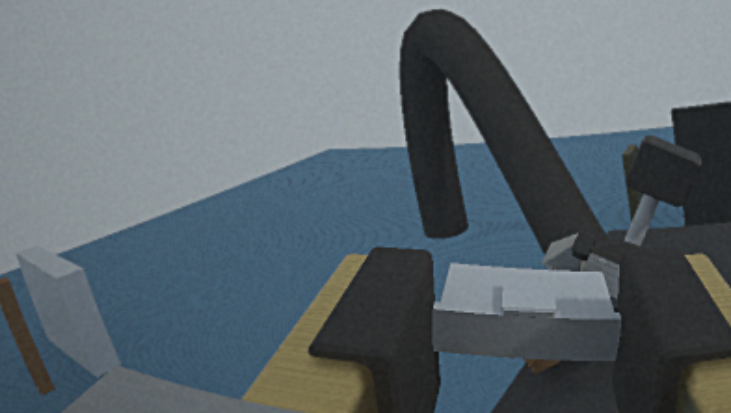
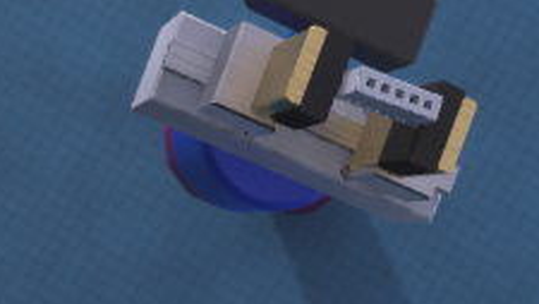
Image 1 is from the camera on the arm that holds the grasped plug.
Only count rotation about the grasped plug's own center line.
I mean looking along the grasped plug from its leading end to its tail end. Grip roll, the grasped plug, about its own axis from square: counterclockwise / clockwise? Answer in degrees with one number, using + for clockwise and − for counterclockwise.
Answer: -4

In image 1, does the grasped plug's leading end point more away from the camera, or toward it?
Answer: Away

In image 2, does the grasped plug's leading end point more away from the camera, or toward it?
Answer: Toward
